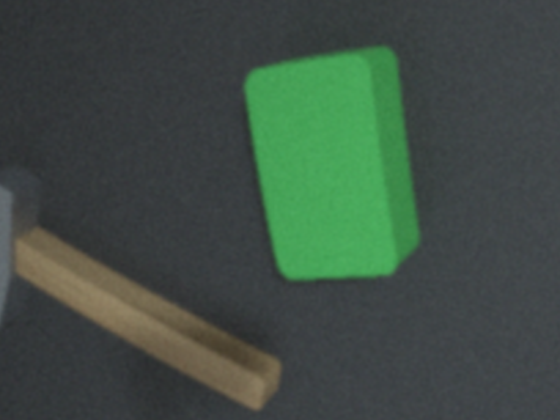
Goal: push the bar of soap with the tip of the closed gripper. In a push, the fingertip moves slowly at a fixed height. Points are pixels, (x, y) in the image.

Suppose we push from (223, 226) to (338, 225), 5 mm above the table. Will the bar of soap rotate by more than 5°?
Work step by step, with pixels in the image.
In the image, it goes mostly right.
The center of mass is at (333, 164). Projected to the push's height, it's at (341, 159).
The push's line passes below the center of mass.
Pushing right, below the center of mass, turns it counterclockwise.
Answer: Yes
